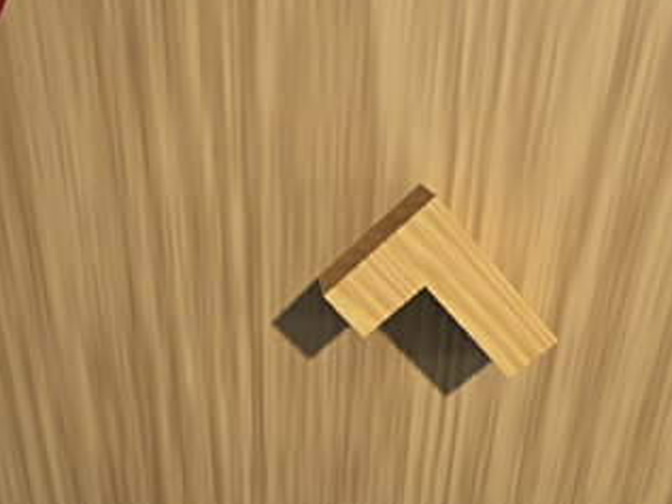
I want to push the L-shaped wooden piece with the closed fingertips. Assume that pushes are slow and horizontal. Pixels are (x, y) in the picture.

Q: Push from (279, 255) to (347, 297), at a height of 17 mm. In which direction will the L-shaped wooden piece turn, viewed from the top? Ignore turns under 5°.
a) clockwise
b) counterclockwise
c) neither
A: b
